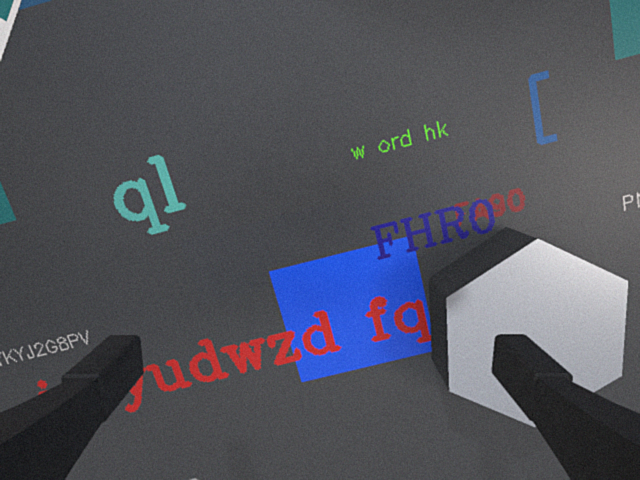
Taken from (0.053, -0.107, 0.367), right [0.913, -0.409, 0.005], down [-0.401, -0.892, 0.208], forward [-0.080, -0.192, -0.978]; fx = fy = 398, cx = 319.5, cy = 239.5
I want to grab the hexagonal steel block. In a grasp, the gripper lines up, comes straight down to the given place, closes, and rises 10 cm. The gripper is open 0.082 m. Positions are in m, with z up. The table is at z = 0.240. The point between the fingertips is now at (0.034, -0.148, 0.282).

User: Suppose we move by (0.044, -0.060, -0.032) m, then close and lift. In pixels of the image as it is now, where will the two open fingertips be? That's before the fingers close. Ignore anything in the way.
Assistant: (388, 408) and (633, 408)

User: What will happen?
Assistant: A finger catches its edge, and pushes it aside.

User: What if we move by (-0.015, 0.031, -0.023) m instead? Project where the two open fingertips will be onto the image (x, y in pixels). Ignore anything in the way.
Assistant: (78, 242) and (370, 242)

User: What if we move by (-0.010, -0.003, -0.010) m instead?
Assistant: (130, 361) and (443, 361)

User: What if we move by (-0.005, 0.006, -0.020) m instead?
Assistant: (146, 308) and (438, 307)

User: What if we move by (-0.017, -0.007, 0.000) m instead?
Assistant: (95, 407) and (434, 406)

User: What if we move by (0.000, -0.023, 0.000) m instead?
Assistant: (189, 432) and (522, 431)
